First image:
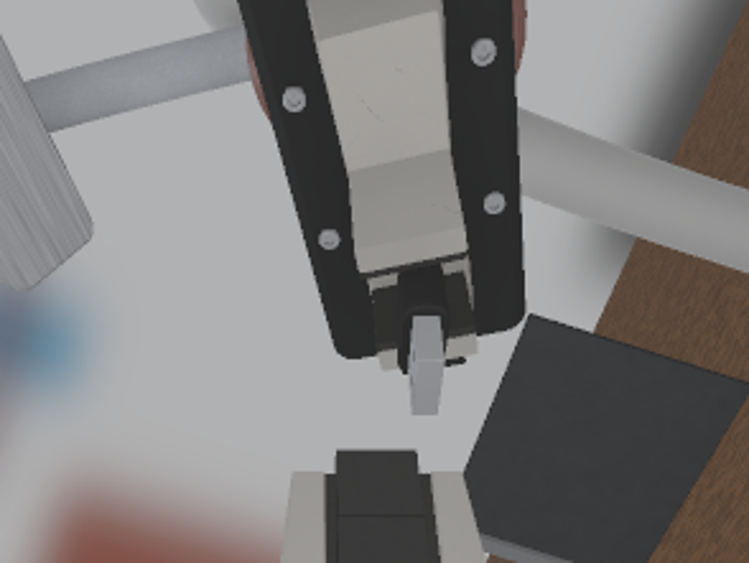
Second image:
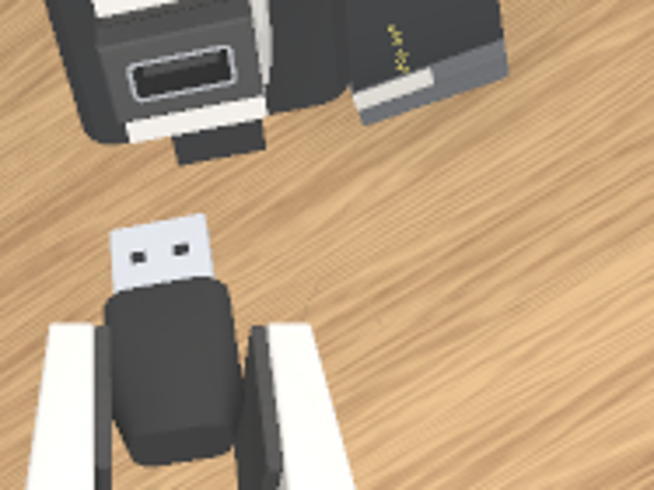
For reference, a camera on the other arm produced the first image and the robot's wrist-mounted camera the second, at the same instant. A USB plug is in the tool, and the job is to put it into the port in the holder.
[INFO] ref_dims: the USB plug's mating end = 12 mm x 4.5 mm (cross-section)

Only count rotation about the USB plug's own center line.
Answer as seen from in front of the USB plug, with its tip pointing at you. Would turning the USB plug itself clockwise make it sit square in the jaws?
no

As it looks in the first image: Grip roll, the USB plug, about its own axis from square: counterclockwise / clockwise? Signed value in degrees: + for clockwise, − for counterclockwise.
13.0
